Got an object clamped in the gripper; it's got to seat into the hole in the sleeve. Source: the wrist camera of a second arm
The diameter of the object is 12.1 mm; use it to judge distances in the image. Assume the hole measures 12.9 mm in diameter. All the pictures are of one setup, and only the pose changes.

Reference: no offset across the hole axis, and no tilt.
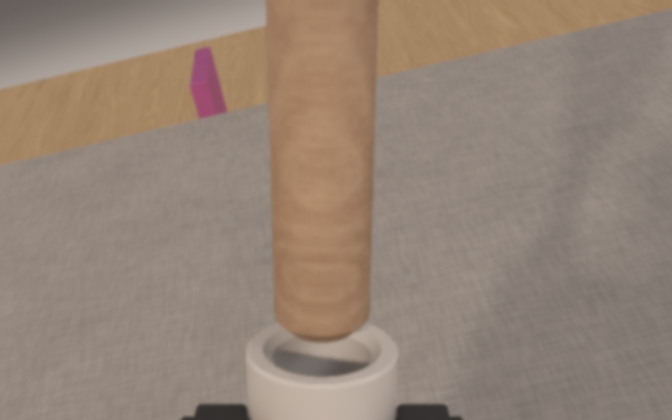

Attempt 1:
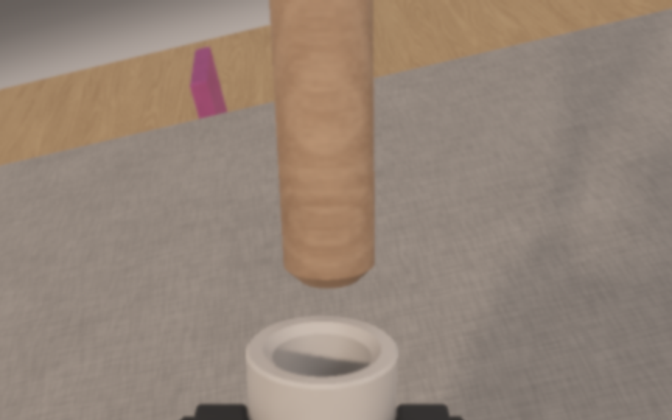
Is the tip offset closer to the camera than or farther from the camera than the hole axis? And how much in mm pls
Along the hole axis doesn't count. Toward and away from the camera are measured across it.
farther, 8.7 mm
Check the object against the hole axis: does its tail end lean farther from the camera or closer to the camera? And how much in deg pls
farther, 3°
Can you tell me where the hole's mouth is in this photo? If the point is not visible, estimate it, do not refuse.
(321, 348)
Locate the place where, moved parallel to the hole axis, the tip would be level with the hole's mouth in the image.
(329, 318)
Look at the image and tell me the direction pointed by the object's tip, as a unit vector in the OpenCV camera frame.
[0.03, 0.86, 0.51]

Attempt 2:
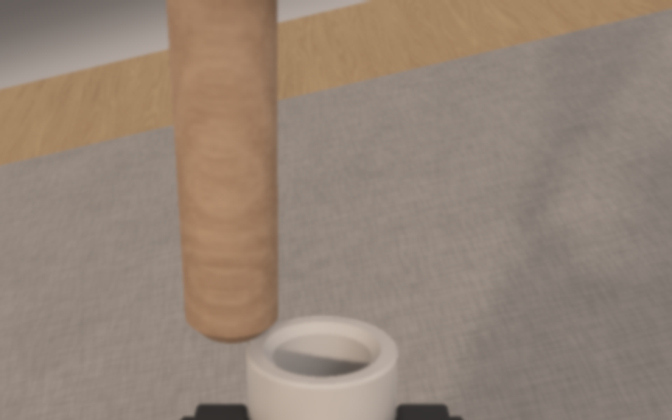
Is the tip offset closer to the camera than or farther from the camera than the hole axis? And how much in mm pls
farther, 3.8 mm
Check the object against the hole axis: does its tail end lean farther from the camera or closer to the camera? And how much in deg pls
closer, 2°
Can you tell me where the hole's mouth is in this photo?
(321, 348)
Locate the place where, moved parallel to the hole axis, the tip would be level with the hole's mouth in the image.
(232, 336)
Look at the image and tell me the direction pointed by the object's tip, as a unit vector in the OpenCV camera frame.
[-0.02, 0.81, 0.58]

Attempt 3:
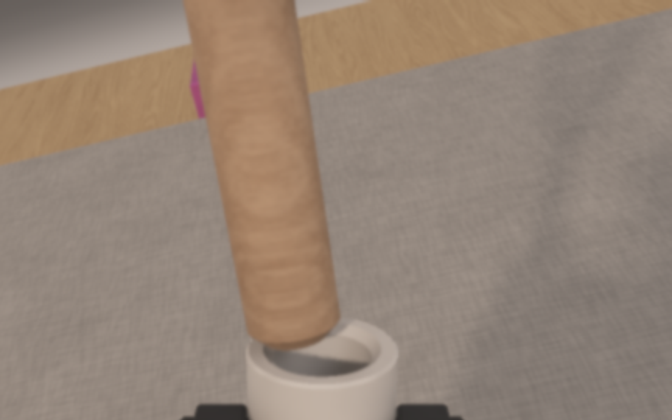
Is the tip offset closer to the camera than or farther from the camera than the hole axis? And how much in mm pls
farther, 0.1 mm
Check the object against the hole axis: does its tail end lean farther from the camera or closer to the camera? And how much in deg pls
farther, 4°
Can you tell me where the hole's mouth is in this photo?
(321, 348)
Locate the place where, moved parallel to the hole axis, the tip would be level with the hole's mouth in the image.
(296, 347)
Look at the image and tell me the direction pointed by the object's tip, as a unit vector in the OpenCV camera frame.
[0.14, 0.85, 0.50]

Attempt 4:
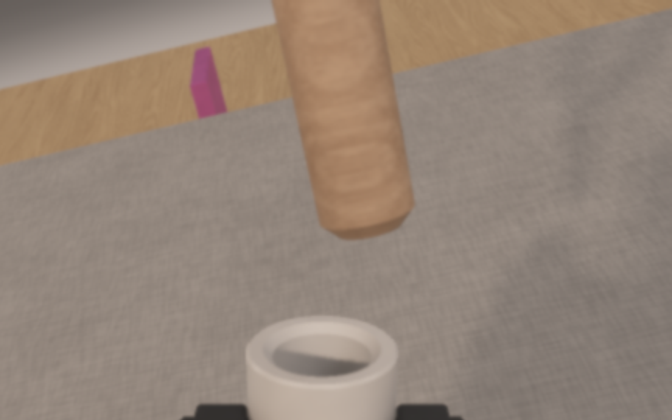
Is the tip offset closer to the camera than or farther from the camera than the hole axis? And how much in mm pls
farther, 4.5 mm
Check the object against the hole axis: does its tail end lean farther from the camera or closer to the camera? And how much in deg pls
farther, 7°
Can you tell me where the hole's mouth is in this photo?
(321, 348)
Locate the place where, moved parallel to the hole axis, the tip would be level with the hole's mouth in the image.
(367, 332)
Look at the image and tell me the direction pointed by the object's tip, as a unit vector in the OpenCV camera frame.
[0.21, 0.87, 0.44]

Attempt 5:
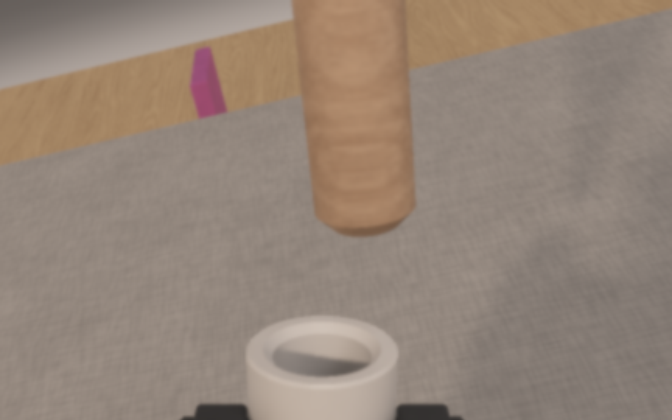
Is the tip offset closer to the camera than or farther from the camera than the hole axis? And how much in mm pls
closer, 0.4 mm
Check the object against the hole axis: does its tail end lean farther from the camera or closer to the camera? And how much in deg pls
0°
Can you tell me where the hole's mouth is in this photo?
(321, 348)
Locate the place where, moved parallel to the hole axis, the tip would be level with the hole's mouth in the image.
(363, 349)
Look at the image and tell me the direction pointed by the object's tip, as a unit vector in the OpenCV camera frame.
[0.10, 0.82, 0.56]

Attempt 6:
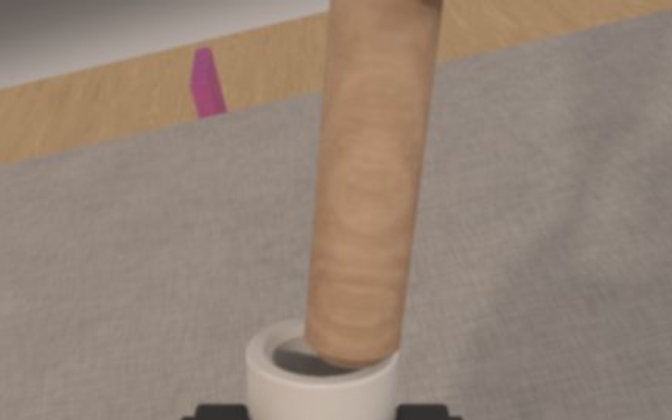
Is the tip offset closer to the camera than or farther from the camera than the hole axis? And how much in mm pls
closer, 2.9 mm
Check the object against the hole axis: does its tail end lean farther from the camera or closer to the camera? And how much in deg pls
farther, 4°
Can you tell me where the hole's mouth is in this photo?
(321, 348)
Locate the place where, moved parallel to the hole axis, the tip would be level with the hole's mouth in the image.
(350, 359)
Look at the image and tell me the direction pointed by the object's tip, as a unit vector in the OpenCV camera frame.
[-0.08, 0.86, 0.50]
